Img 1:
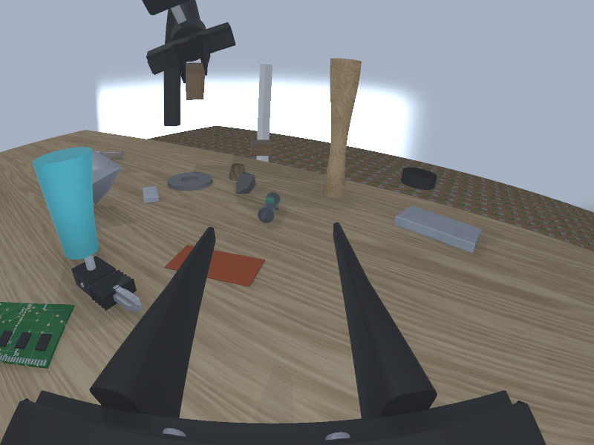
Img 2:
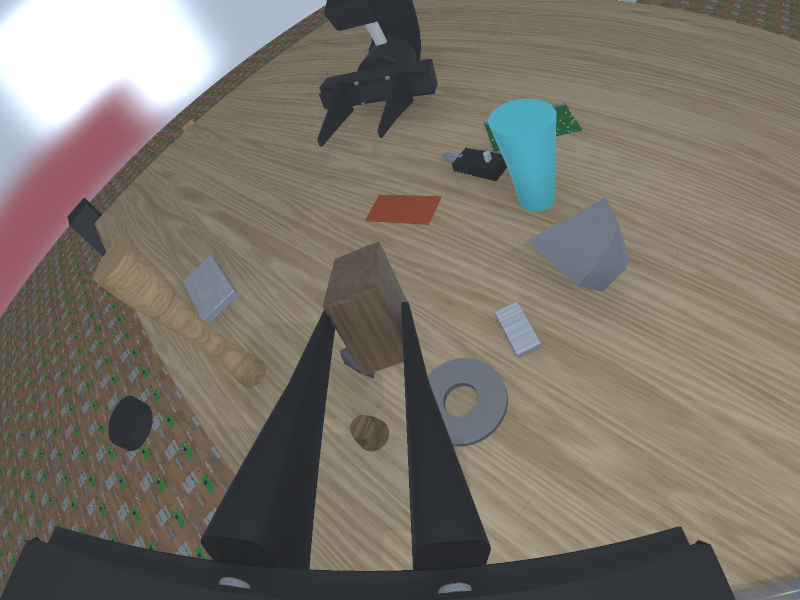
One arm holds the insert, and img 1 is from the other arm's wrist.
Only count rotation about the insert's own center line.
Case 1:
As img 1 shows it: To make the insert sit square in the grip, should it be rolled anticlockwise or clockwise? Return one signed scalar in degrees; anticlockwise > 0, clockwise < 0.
21
